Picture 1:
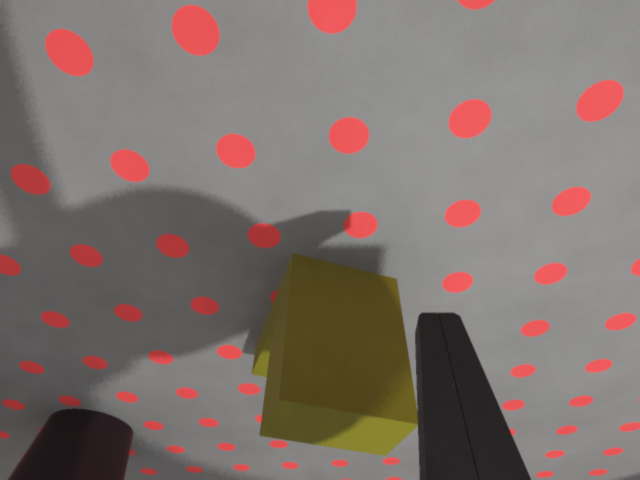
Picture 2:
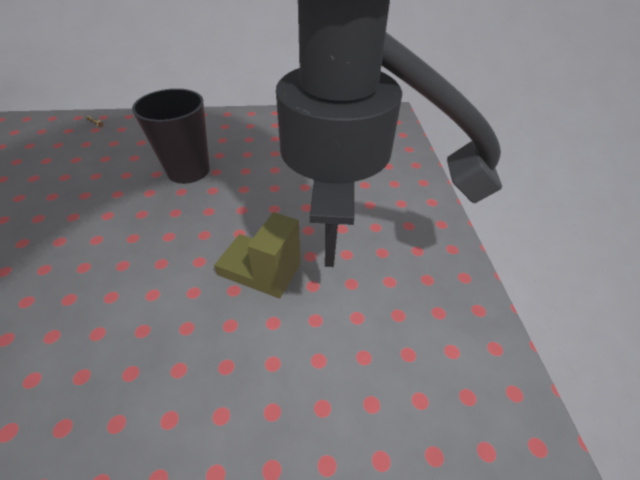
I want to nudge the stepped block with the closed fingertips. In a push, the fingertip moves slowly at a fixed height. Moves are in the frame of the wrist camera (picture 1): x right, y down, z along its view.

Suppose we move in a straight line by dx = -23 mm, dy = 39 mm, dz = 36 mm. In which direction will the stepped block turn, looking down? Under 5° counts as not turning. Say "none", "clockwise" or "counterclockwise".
none

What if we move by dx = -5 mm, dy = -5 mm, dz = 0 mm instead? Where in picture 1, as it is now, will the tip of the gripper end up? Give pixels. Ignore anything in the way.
(415, 300)
